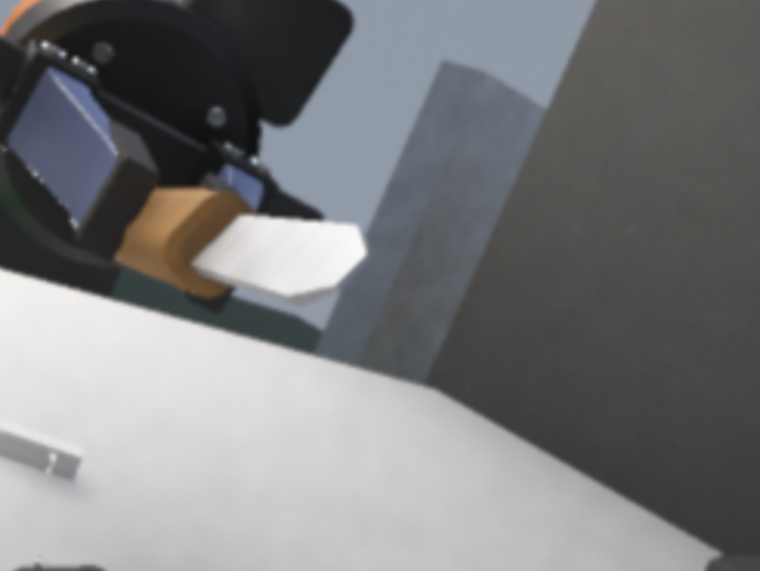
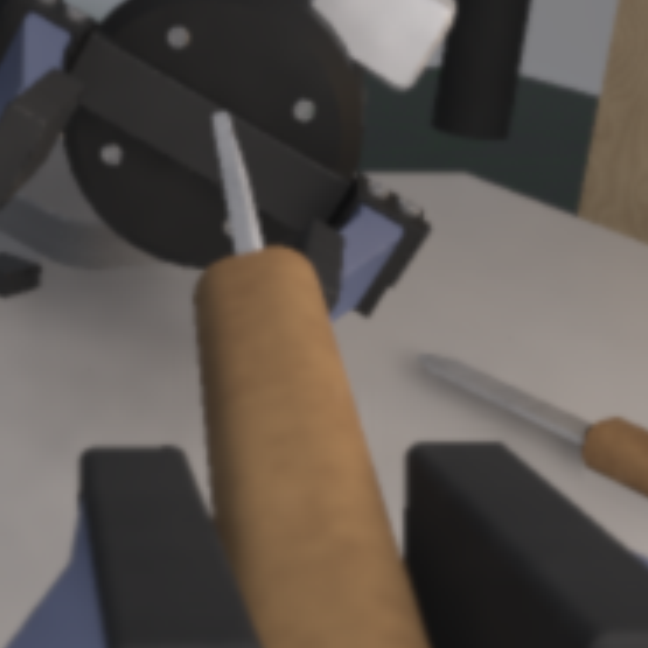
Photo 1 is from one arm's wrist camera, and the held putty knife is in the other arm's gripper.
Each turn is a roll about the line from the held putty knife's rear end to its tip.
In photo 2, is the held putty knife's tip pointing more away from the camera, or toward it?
Away
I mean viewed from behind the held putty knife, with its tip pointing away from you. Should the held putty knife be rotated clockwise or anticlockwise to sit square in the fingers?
Clockwise
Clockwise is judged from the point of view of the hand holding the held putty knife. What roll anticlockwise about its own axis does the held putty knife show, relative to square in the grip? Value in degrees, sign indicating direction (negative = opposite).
19.5
